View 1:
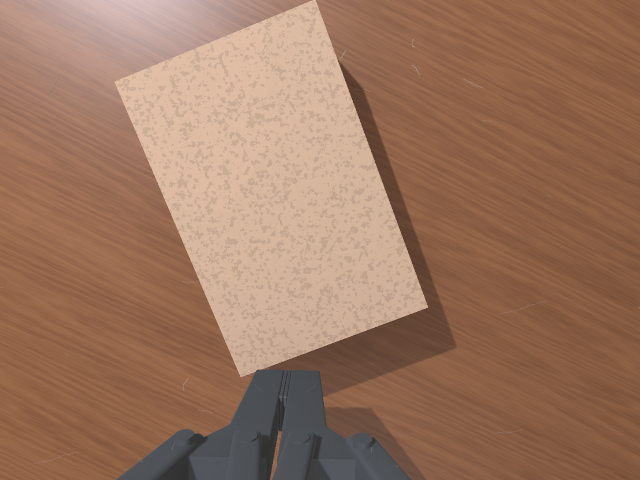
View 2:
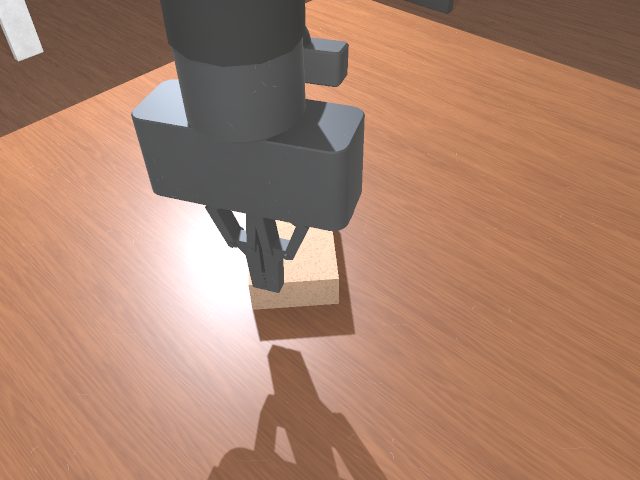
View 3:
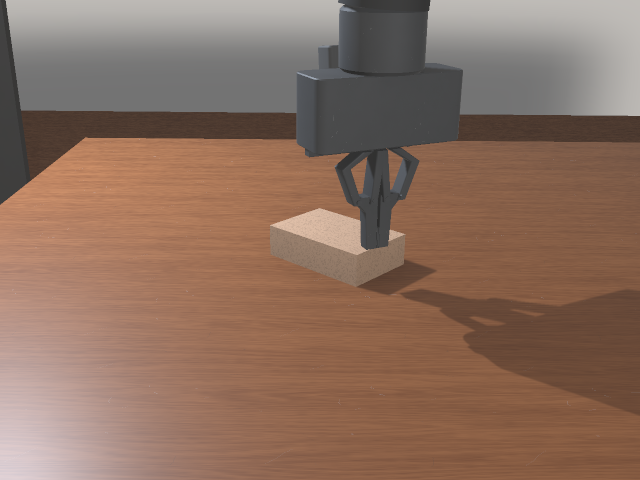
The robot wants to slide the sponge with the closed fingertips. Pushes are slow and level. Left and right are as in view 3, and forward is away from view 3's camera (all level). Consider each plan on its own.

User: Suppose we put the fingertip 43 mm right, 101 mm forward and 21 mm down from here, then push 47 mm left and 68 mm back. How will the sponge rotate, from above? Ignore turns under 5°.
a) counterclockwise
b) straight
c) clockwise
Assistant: c

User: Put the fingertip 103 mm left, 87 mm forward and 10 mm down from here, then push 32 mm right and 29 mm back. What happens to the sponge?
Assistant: It slides, and turns counterclockwise by about 10° (seen from above).

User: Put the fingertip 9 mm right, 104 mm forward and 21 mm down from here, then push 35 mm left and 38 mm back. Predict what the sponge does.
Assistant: It slides along with almost no turn.

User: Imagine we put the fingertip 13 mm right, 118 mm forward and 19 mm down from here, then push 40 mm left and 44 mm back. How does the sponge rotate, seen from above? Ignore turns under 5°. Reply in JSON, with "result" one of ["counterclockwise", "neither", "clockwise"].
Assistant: {"result": "counterclockwise"}

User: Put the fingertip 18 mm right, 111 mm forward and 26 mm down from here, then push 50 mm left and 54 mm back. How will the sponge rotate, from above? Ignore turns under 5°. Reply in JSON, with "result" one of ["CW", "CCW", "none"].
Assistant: {"result": "none"}

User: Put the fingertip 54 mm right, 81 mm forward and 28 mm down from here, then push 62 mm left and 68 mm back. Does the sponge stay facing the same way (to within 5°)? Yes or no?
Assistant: No

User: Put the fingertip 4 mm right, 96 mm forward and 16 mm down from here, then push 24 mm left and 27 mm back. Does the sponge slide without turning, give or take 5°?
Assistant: Yes

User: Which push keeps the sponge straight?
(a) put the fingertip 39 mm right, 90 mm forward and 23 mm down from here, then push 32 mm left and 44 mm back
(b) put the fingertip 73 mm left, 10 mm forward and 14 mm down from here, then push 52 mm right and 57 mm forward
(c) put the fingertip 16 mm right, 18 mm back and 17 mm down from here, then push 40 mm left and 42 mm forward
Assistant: (b)

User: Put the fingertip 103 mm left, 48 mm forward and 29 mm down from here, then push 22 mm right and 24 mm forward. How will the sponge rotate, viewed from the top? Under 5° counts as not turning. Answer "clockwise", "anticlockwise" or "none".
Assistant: clockwise

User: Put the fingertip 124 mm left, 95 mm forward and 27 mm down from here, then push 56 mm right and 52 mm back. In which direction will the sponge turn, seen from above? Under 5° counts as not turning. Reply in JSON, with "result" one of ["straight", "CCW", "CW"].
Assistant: {"result": "CCW"}

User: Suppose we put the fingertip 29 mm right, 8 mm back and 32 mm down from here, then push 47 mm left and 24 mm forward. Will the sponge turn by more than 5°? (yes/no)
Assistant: yes

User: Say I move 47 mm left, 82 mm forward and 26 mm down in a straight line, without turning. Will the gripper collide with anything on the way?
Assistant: Yes

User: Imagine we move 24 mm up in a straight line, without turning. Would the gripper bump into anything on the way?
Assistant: No
